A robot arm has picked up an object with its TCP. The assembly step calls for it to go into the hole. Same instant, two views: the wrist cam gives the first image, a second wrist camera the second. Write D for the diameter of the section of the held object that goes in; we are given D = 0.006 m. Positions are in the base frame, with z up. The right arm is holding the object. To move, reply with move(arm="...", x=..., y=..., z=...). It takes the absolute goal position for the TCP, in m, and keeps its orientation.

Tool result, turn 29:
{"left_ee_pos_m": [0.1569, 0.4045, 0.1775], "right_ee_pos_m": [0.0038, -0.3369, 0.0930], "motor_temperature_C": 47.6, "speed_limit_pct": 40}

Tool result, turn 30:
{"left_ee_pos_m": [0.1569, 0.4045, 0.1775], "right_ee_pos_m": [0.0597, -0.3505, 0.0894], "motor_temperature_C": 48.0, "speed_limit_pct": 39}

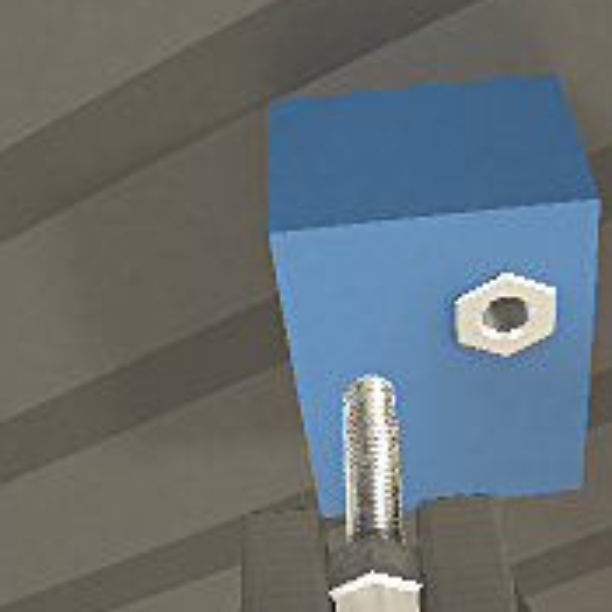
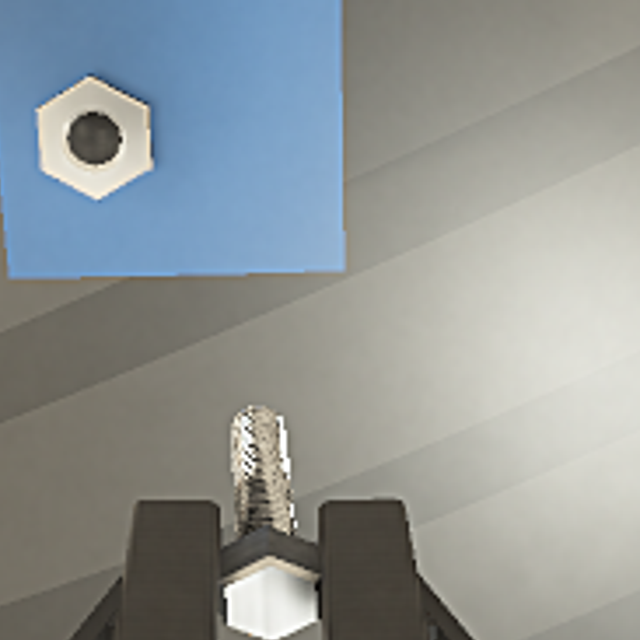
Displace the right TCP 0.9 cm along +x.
move(arm="right", x=0.0687, y=-0.3505, z=0.0894)
